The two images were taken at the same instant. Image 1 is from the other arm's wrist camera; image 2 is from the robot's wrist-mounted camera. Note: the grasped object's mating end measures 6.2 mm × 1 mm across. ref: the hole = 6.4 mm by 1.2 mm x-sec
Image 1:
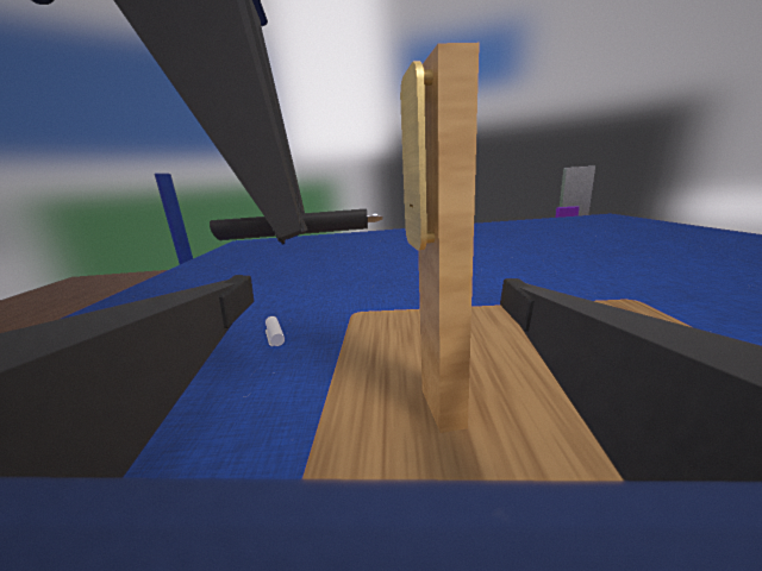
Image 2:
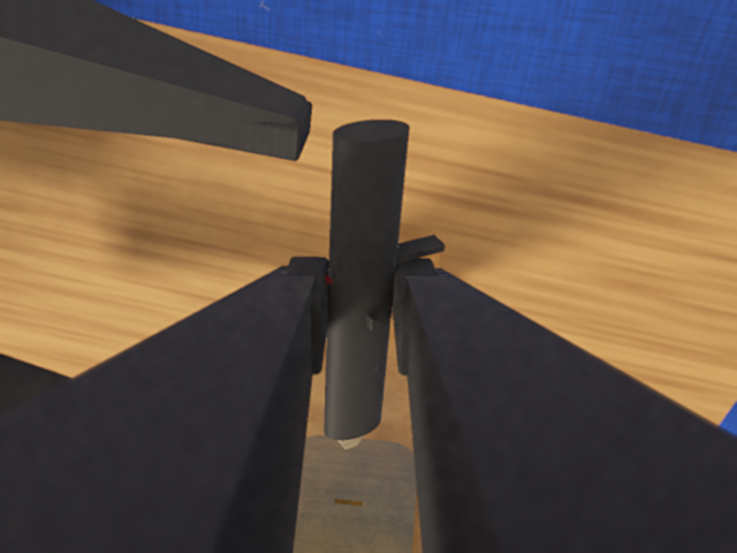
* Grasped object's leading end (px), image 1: [382, 217]
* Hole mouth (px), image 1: [411, 205]
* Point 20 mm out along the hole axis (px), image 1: [366, 209]
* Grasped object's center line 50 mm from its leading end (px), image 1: [268, 226]
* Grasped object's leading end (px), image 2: [351, 446]
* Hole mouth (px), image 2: [348, 502]
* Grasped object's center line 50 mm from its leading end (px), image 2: [364, 250]
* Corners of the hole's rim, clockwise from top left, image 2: [334, 498], [363, 501], [362, 506], [333, 503]
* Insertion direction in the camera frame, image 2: [-0.01, 0.82, 0.58]
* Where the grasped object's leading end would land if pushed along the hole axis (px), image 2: [351, 486]
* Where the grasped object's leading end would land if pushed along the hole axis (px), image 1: [411, 215]

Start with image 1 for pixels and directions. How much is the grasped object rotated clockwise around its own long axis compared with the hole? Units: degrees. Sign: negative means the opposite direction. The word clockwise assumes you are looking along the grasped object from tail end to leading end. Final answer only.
-35

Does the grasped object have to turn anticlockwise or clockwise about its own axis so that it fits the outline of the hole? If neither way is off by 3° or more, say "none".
Clockwise

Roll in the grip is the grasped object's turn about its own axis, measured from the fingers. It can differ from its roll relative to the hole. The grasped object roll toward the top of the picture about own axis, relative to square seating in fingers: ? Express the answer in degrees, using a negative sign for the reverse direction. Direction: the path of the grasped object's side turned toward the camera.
28

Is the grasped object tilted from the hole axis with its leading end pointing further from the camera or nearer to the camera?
Nearer

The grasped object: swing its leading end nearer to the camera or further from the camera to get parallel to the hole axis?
Further

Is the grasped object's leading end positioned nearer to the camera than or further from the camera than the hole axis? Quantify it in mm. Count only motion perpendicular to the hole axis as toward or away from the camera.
Further, 0.5 mm

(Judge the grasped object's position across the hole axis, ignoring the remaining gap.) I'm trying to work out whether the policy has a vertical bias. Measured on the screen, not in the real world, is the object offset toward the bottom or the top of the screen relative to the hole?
Bottom

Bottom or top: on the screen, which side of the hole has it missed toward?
bottom
